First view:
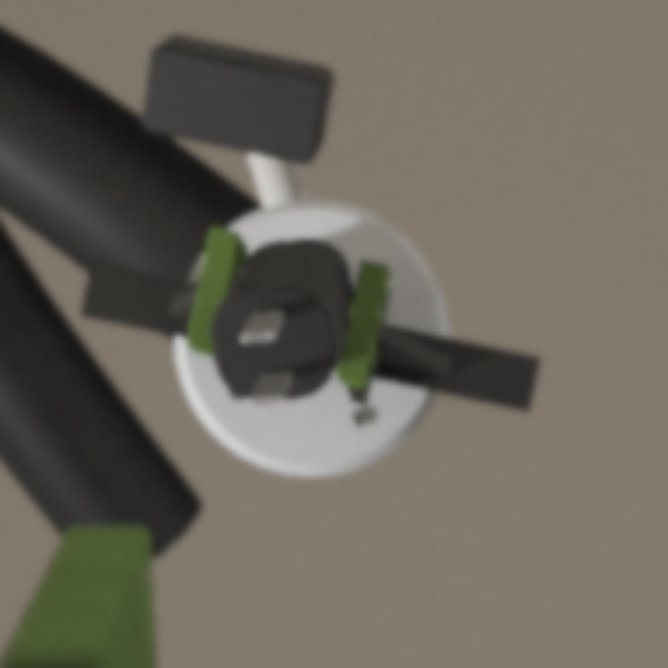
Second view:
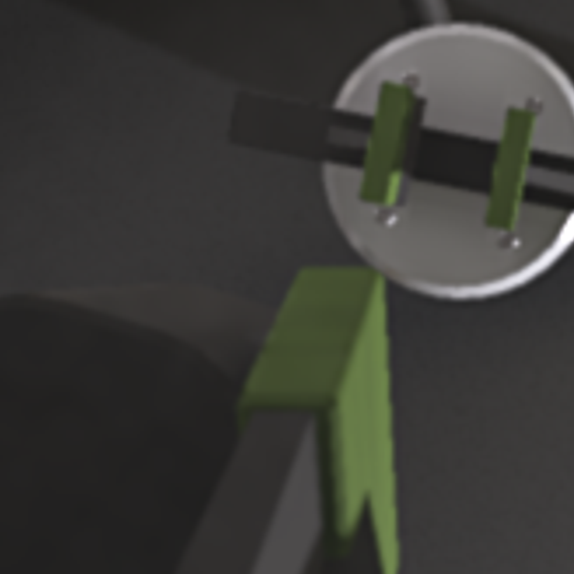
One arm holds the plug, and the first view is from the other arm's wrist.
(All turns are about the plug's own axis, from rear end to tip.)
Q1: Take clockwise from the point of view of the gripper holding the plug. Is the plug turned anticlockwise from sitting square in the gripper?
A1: No
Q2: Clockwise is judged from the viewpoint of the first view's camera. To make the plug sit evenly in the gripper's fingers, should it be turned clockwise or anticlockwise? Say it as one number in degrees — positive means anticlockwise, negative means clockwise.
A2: -17
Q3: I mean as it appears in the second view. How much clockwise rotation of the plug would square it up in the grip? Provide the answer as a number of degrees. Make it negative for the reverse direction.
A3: -17
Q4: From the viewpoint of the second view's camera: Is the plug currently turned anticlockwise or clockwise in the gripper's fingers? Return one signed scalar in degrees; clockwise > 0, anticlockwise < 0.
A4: 17
